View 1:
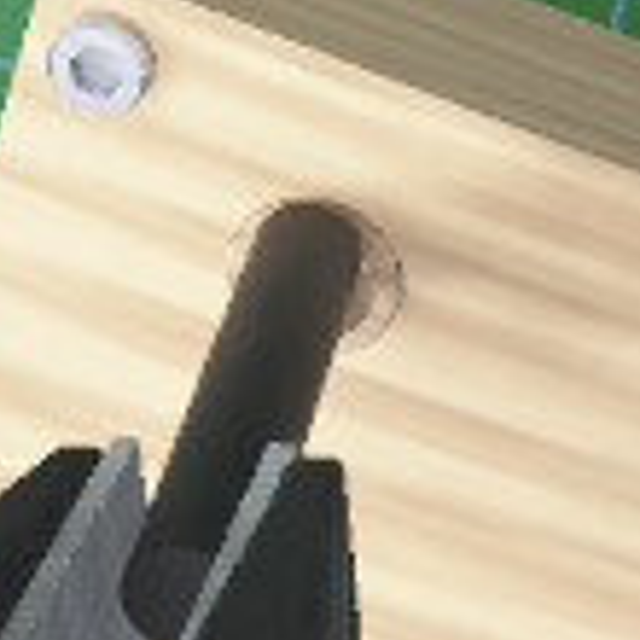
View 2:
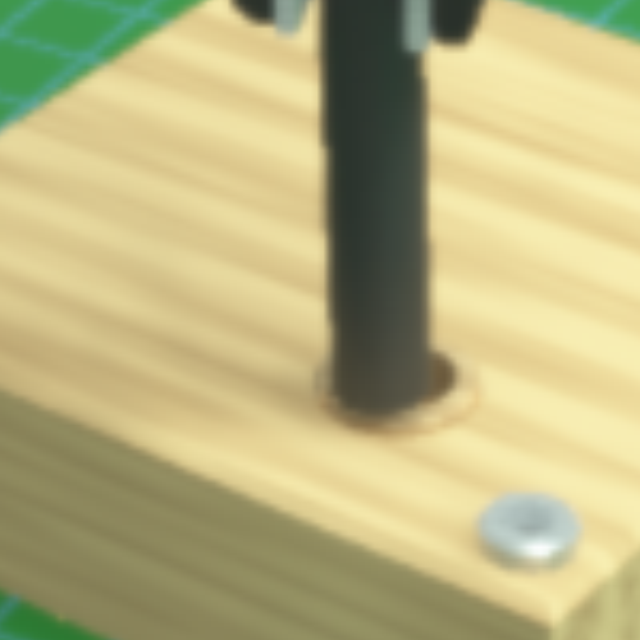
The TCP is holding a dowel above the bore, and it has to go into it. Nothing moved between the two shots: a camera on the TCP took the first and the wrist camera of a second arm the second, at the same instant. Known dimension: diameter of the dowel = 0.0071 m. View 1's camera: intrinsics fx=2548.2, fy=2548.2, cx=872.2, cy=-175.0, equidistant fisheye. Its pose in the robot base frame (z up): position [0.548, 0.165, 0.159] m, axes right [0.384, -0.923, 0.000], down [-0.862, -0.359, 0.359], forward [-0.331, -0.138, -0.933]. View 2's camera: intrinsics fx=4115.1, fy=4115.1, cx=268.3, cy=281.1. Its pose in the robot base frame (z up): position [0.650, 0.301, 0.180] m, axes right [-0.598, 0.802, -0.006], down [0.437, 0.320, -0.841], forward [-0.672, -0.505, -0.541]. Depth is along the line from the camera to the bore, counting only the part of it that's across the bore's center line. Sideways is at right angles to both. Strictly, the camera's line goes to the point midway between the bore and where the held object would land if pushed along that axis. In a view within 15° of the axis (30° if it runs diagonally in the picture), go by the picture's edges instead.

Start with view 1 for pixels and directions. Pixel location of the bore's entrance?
[311, 284]
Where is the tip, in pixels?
[308, 251]
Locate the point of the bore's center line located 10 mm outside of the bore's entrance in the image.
[280, 368]
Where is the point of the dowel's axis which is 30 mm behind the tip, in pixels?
[214, 519]
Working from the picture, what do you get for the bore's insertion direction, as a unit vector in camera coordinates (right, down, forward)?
[0.00, -0.36, 0.93]
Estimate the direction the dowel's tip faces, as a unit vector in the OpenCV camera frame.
[-0.03, -0.33, 0.94]
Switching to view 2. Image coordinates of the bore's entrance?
[397, 374]
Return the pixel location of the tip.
[381, 383]
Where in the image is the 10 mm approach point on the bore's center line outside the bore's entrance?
[399, 253]
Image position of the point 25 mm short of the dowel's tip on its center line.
[372, 71]
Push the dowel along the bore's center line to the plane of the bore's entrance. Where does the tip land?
[381, 400]
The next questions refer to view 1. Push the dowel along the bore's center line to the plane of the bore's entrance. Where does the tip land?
[312, 240]
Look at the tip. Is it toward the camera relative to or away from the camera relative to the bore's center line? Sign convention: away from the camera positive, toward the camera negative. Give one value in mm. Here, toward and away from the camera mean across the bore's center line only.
-3
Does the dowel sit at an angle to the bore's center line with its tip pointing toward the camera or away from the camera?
away
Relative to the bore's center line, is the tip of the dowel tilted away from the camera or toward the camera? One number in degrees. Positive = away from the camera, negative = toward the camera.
2.1
